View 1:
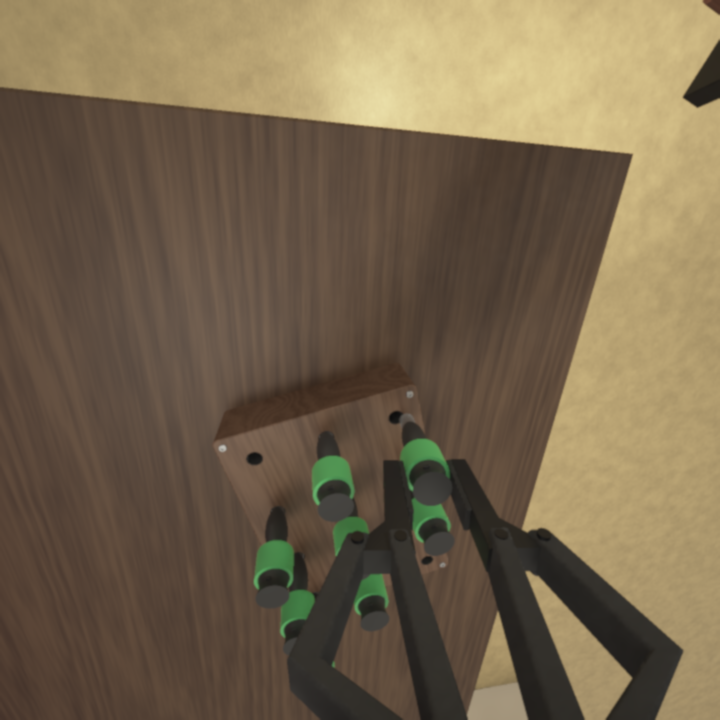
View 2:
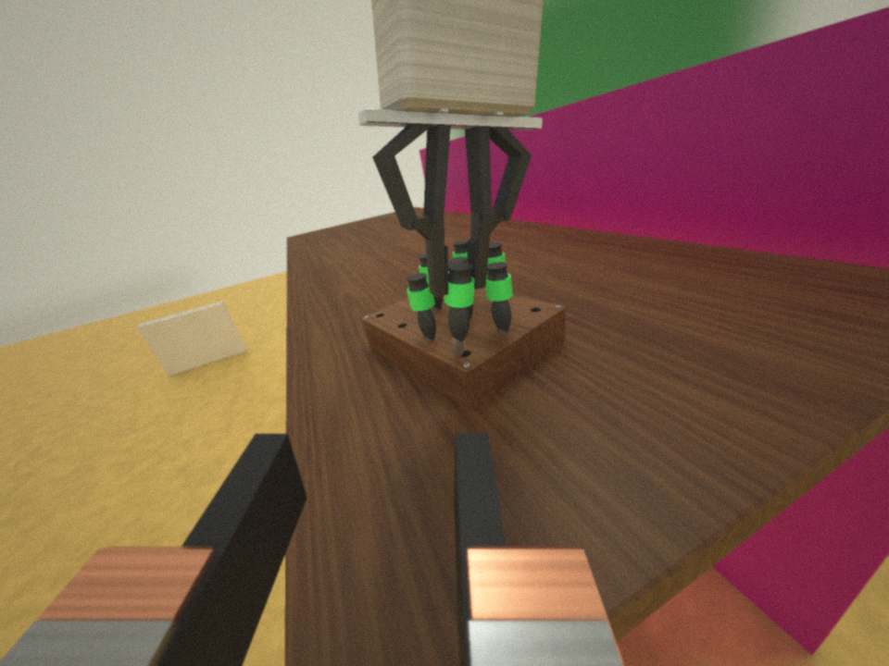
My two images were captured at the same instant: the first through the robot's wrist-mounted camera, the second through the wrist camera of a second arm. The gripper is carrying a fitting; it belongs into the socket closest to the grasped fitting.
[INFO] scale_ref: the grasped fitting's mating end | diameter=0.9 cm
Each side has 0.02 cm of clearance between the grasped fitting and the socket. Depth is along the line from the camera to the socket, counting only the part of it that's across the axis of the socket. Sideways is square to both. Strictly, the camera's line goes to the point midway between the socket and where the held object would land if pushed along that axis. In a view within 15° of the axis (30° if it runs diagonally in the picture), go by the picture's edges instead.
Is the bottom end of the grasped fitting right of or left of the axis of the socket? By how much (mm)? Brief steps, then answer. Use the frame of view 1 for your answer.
Tip at (405, 417), socket at (396, 417)
Gap along the axis ≈ 0.7 mm
Pushed straight in, it lands at (405, 416)
Its miss has a component of 8.4 px right
Scale that way ≈ 1.58 px/mm
Offset = 8.4 / 1.58 = 5.3 mm
=> Right, 5.3 mm
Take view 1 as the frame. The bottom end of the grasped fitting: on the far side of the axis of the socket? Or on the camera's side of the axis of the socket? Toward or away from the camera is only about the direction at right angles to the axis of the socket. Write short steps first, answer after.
View 1: tip at (405, 417), socket at (396, 417)
View 2: tip at (458, 355), socket at (464, 353)
Let g be the gap along the axis, d the offset away from view 1's camera, and s the offset to the right in view 1
s ≈ 5.3 mm
In view 1 it looks 2.5 mm out along the axis: 0.57 g + 0.82 d - 0.02 s = 2.5
In view 2 it looks -0.7 mm out along the axis: 0.85 g + 0.33 d - 0.41 s = -0.7
Solving: g = 0.7 mm, d = 2.7 mm
=> Far side
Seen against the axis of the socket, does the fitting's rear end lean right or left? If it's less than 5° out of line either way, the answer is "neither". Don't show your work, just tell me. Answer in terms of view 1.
neither
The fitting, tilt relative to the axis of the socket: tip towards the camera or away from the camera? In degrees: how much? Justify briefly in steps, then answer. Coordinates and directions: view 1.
If it were straight, the fitting would be seen about 36° from end-on
It's seen about 27° from end-on
Its rear end leans 36 - 27 = 9° towards the camera, so its tip points away from the camera
=> Away, 9°
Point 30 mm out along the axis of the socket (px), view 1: (410, 445)
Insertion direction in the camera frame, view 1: [-0.17, -0.37, 0.91]
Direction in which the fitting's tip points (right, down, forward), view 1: [-0.04, -0.27, 0.96]
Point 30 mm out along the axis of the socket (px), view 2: (459, 320)
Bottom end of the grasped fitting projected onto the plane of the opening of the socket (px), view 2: (458, 356)
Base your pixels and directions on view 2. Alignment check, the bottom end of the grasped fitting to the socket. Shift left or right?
Right
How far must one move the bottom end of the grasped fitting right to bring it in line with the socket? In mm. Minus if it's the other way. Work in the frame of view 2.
5.5
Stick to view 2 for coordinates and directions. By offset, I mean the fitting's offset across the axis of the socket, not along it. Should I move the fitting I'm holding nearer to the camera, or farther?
I should move it farther.
